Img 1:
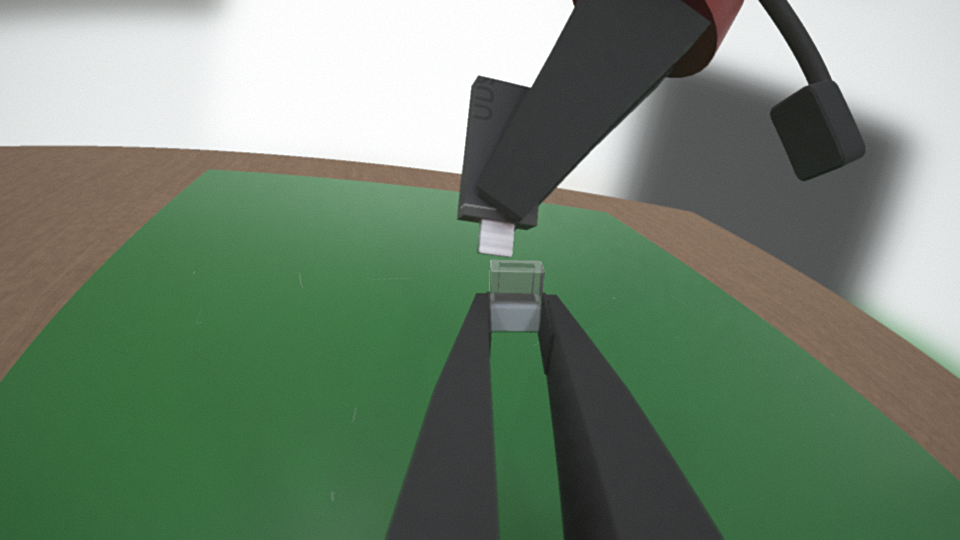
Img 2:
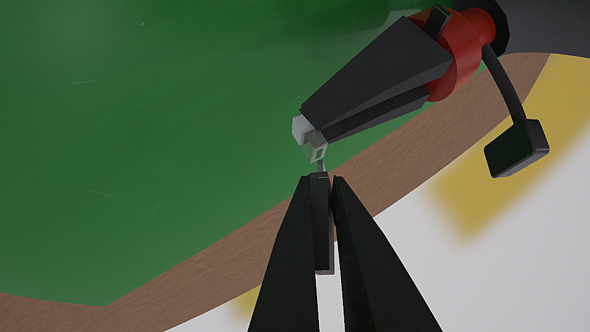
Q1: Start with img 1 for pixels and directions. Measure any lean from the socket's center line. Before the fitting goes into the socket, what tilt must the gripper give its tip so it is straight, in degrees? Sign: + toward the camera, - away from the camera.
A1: -30°

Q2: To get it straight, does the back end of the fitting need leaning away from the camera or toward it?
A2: Toward the camera

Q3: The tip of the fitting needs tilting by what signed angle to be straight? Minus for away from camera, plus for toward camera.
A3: -30°

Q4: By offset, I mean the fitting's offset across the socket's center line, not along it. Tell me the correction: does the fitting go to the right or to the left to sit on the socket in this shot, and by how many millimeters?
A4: To the right, 8 millimeters

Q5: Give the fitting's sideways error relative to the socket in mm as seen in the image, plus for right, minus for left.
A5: -8 mm

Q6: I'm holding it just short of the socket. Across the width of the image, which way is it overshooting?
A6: To the left.

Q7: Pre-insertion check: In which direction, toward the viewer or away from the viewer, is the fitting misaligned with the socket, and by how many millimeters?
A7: Toward the viewer, 1 mm

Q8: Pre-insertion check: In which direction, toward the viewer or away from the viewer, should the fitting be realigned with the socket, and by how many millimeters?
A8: Away from the viewer, 1 mm
